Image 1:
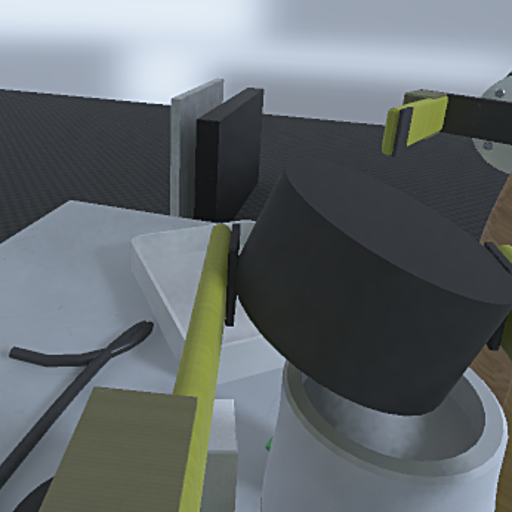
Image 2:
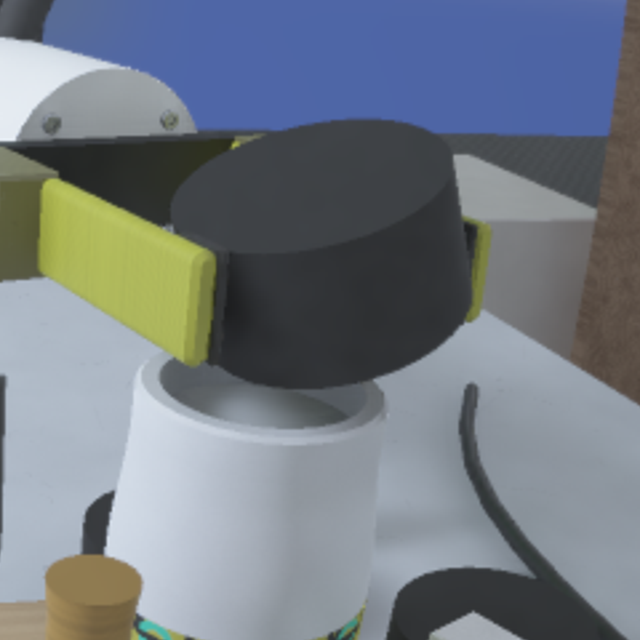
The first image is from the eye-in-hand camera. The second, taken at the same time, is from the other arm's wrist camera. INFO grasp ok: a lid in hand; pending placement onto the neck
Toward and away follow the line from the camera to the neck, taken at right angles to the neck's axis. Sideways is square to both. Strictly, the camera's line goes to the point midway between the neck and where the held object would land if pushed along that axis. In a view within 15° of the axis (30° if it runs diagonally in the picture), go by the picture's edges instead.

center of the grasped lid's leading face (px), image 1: (336, 317)
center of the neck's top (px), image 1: (388, 386)
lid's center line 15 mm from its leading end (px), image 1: (365, 268)
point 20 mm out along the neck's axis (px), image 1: (400, 315)
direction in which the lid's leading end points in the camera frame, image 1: [-0.39, 0.86, 0.31]
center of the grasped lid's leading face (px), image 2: (337, 309)
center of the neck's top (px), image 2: (262, 384)
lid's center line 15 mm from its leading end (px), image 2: (324, 244)
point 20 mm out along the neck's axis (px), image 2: (274, 290)
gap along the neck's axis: 16 mm
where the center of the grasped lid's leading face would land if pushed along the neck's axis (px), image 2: (326, 381)
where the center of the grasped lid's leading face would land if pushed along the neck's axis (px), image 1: (329, 371)

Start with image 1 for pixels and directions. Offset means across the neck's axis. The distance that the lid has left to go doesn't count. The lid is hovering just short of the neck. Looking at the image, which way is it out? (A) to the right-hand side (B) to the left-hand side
B

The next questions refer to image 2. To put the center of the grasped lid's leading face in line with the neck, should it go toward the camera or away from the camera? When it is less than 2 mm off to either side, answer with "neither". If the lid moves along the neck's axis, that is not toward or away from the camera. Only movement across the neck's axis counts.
toward

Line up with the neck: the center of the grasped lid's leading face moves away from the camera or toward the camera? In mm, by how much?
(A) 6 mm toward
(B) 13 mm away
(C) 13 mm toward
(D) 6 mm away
A
